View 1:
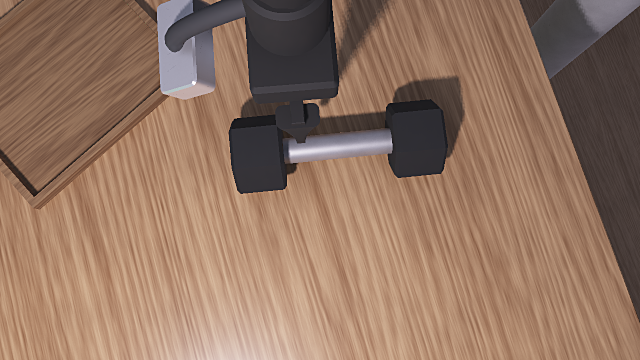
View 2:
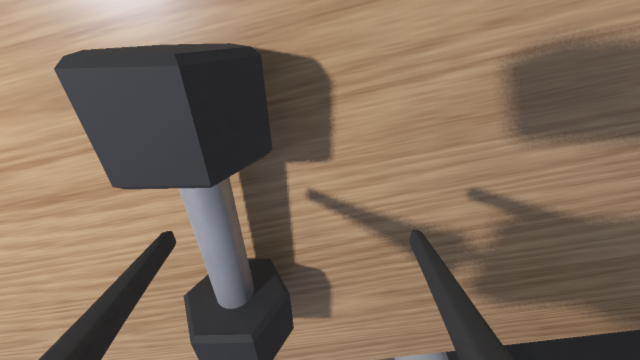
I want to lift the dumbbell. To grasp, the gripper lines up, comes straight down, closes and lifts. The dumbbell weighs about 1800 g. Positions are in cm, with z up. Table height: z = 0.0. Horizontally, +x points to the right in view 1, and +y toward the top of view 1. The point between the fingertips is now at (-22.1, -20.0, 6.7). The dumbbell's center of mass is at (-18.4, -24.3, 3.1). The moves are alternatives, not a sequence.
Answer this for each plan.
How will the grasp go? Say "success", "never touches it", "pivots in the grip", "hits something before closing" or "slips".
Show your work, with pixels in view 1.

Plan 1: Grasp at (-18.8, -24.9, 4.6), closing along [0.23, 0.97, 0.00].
Open fingertips: (322, 197) and (344, 101)
Their height above the table: 4.6 cm
Way in: clear.
Between the pads: nothing. They close 0.2 cm short of it.
Answer: never touches it

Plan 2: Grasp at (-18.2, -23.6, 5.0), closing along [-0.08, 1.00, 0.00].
Open fingertips: (335, 84) and (344, 183)
Their height above the table: 5.0 cm
Way in: clear.
Between the pads: nothing. They close 0.7 cm short of it.
Answer: never touches it
